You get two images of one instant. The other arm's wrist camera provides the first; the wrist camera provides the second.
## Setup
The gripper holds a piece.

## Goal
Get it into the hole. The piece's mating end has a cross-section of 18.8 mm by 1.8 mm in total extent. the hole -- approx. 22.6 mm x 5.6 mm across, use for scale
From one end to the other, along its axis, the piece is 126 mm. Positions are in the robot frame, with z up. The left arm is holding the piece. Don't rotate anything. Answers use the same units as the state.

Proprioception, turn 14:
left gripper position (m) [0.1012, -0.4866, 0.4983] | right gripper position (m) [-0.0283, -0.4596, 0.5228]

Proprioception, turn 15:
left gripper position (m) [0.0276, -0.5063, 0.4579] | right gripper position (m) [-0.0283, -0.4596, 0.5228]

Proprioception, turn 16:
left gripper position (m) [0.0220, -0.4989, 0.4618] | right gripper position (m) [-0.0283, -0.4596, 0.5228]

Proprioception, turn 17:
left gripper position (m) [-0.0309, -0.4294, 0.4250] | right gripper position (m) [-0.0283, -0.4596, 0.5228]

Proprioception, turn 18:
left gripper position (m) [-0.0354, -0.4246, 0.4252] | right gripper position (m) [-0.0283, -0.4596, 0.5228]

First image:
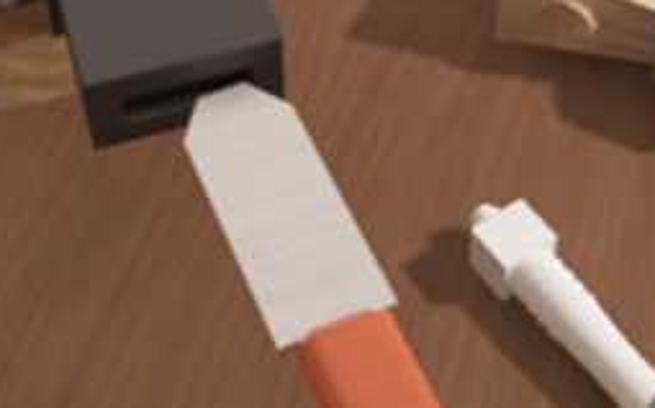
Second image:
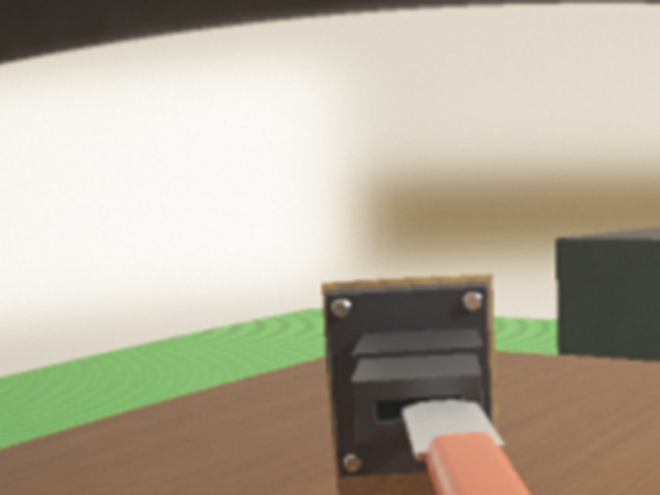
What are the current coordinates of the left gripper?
[-0.0354, -0.4246, 0.4252]
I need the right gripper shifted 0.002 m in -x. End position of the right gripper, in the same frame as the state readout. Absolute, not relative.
[-0.0303, -0.4596, 0.5228]
